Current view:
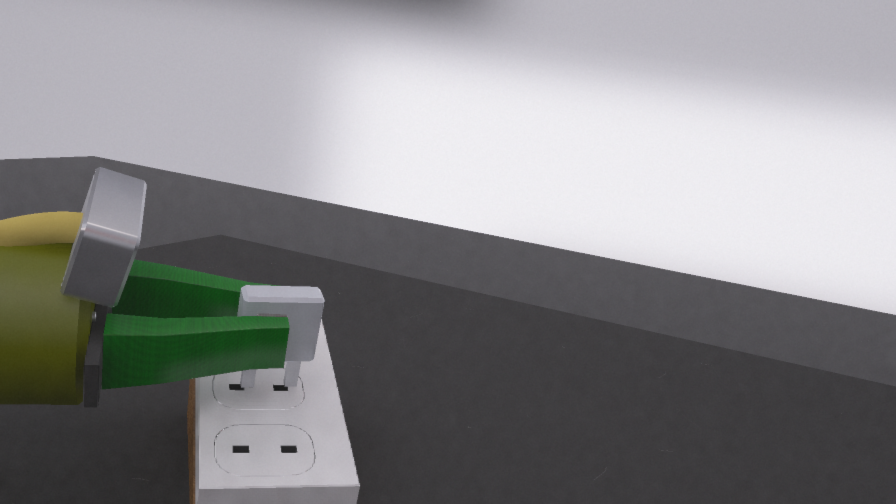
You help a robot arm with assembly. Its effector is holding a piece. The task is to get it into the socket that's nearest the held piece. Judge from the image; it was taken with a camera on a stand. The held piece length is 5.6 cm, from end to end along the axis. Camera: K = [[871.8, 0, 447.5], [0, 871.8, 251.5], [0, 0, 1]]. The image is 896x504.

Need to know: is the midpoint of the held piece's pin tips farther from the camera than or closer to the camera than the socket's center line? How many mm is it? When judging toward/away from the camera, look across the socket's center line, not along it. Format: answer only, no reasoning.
farther, 0.4 mm
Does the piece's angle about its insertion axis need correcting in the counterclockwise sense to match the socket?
No.
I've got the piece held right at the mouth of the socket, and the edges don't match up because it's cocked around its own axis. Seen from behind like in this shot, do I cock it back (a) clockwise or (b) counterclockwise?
a
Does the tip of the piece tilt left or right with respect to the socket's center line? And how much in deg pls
left, 1°
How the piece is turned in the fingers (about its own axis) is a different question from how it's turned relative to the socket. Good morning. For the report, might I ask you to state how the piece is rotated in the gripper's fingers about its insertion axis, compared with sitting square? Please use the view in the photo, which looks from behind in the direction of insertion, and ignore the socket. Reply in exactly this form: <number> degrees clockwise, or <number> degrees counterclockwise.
5 degrees counterclockwise
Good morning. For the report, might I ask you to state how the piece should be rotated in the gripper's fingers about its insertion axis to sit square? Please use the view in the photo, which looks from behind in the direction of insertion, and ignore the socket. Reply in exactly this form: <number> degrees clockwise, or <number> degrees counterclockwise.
5 degrees clockwise
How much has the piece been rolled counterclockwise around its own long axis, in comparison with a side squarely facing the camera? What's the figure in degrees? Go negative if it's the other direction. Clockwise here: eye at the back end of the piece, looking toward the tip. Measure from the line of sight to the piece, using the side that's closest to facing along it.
14
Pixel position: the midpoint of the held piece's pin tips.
(268, 385)
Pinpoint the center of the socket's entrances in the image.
(258, 387)
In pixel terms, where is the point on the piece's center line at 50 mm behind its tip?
(282, 301)
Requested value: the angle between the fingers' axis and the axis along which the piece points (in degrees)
91°
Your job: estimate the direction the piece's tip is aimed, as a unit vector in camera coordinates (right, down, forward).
[-0.22, 0.88, 0.43]
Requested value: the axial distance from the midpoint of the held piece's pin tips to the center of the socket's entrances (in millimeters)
1.8 mm
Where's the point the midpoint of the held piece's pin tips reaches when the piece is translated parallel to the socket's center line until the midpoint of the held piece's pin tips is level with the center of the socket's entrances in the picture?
(268, 388)
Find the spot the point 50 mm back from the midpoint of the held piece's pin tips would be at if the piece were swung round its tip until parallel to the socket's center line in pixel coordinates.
(280, 301)
